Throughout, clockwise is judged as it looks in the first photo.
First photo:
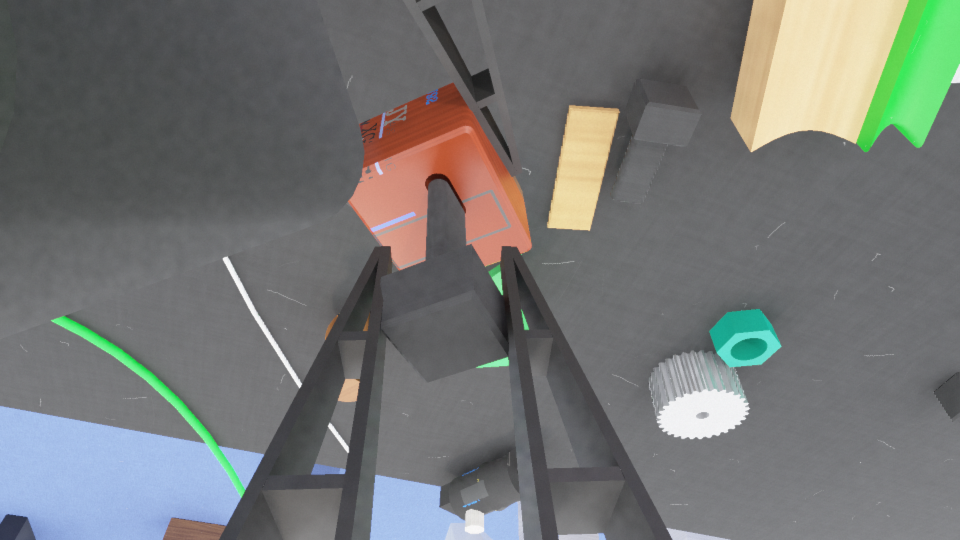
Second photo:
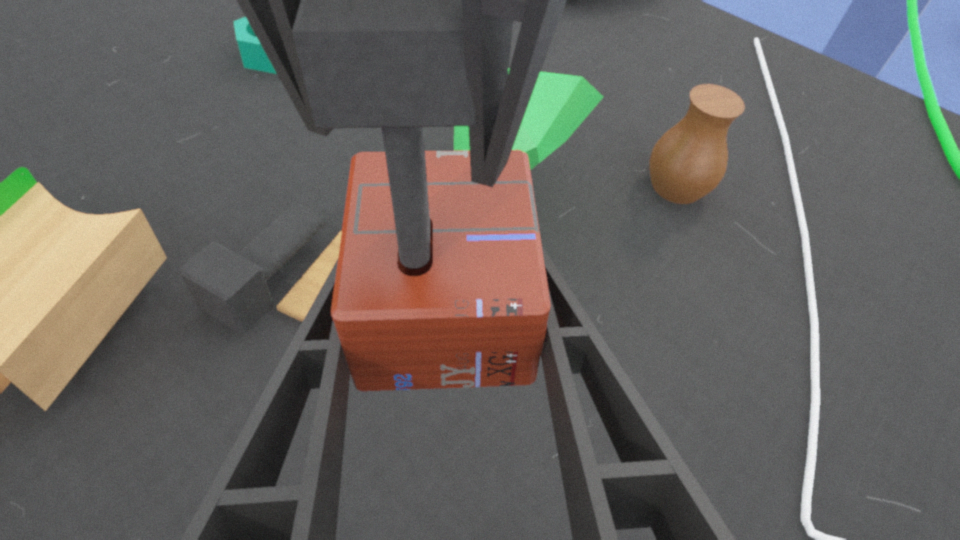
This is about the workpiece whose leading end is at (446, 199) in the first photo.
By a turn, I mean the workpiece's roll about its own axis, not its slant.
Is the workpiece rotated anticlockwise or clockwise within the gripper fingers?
anticlockwise
